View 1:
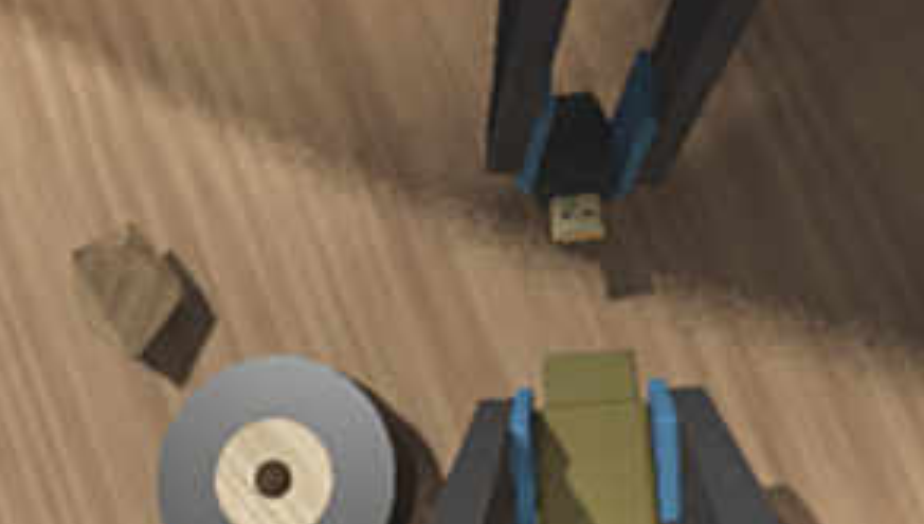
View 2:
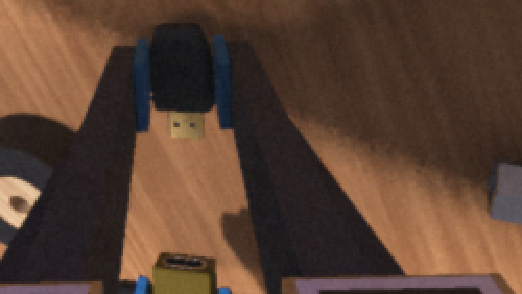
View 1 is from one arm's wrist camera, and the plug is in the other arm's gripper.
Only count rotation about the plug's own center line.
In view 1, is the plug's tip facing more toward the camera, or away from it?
Toward

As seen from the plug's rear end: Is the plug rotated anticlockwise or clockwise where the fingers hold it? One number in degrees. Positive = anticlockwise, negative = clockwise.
-17.2

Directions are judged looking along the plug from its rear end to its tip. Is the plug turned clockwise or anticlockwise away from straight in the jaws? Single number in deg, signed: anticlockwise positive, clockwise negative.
-17.2
